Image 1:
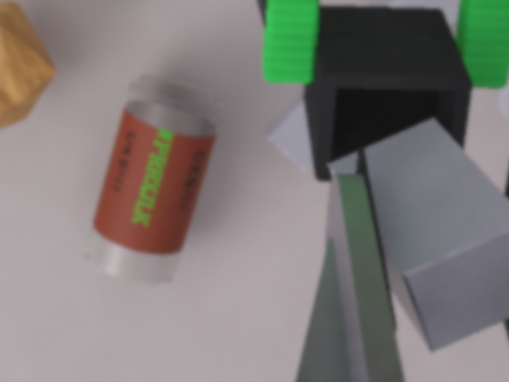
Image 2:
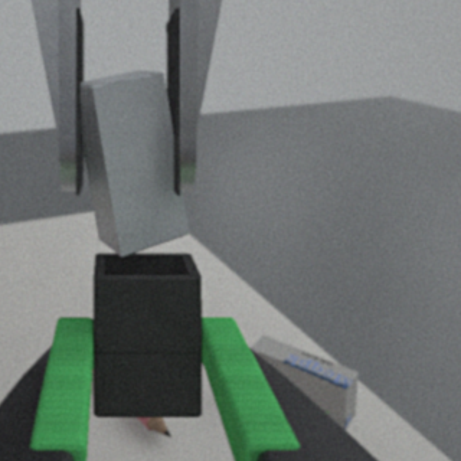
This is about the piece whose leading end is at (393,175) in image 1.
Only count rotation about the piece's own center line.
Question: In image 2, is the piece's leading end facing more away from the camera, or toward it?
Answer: away

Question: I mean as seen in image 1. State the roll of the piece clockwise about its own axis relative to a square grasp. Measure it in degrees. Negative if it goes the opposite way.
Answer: -23

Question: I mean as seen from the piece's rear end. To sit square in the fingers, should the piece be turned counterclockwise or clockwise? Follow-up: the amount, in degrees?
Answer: 23° clockwise

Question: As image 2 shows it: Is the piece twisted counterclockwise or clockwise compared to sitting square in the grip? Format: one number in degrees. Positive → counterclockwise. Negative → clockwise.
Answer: 23
